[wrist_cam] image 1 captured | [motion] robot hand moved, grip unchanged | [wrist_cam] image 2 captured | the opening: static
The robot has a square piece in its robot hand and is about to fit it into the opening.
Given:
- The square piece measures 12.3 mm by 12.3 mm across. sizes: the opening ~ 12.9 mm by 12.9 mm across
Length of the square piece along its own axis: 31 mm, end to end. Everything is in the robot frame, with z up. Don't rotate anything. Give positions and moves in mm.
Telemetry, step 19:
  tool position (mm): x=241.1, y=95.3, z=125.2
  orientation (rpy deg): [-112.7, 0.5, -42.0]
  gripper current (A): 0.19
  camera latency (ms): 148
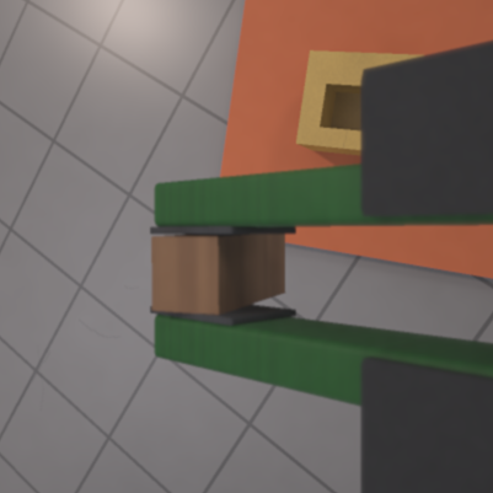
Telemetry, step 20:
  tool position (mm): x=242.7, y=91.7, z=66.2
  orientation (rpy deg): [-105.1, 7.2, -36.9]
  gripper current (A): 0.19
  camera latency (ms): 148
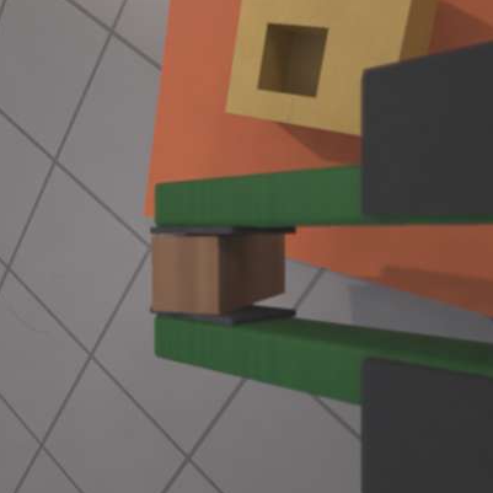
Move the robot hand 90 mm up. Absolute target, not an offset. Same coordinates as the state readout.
x=242.7, y=91.7, z=156.2
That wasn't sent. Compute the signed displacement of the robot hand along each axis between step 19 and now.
x=1.6, y=-3.6, z=-59.0
